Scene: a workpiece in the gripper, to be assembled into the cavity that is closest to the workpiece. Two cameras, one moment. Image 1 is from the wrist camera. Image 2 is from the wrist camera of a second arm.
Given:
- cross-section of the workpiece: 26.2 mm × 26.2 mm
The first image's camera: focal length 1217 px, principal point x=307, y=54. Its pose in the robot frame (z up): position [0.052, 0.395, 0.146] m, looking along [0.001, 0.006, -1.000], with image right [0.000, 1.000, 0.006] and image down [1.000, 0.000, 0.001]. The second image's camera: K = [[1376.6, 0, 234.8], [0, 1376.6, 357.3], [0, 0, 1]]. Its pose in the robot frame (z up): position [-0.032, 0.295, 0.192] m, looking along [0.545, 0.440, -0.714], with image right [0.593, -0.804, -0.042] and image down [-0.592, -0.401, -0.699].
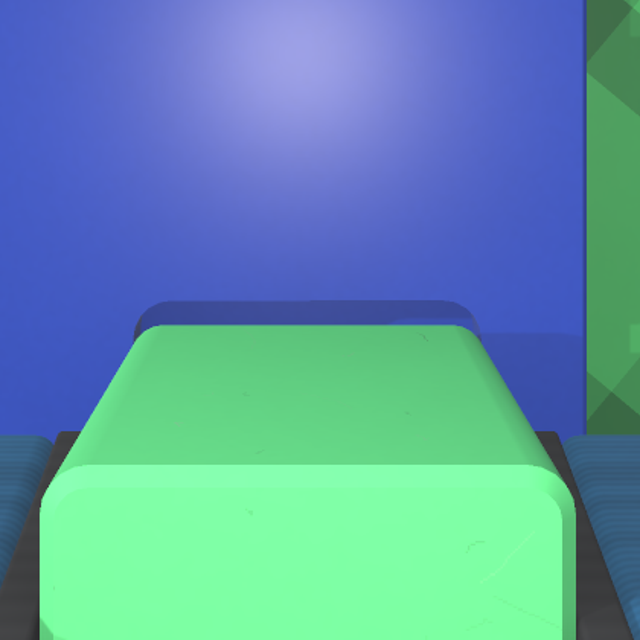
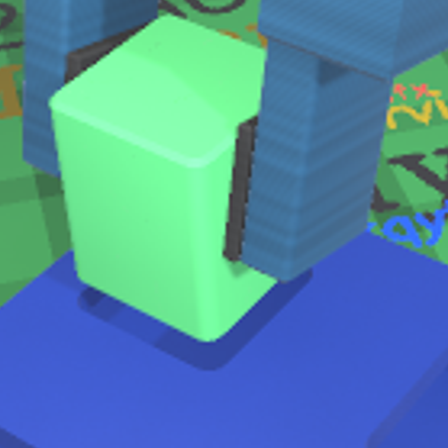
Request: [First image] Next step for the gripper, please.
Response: It's lined up and straight, so slide it straight in.
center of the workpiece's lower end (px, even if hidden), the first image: x=307, y=498
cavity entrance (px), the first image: x=307, y=474
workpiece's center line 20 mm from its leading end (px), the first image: x=307, y=624
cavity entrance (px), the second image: x=195, y=286
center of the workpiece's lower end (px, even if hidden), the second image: x=194, y=263
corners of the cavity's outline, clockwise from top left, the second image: x=68, y=303, x=180, y=206, x=320, y=269, x=213, y=376
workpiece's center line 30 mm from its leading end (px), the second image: x=181, y=95
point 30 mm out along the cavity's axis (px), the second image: x=181, y=123
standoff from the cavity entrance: 4.5 mm
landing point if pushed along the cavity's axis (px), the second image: x=196, y=285
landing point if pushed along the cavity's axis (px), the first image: x=307, y=476

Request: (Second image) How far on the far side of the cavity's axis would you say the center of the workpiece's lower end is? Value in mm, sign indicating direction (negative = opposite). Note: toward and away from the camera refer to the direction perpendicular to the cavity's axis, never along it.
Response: 0.2
